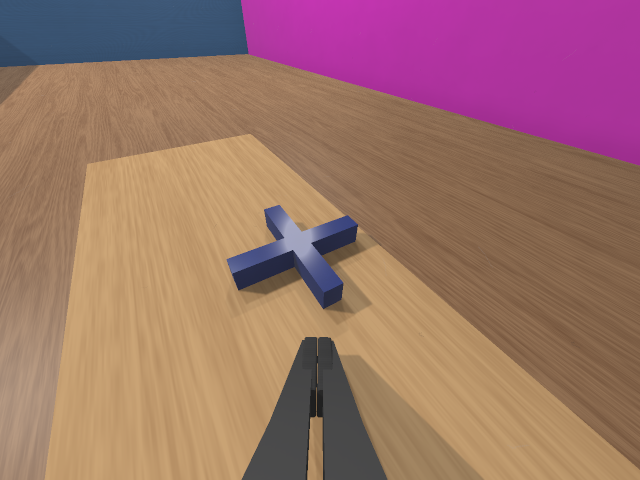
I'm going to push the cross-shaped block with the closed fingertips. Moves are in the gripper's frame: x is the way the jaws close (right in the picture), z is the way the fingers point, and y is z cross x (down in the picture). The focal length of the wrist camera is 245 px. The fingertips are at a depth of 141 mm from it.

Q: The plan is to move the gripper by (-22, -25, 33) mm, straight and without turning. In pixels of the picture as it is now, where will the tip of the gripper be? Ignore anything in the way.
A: (286, 287)

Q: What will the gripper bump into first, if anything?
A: Nothing

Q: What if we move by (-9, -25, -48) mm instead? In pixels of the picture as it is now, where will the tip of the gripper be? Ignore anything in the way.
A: (292, 352)

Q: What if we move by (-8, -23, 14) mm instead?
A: (305, 299)

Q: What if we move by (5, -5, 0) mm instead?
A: (326, 339)
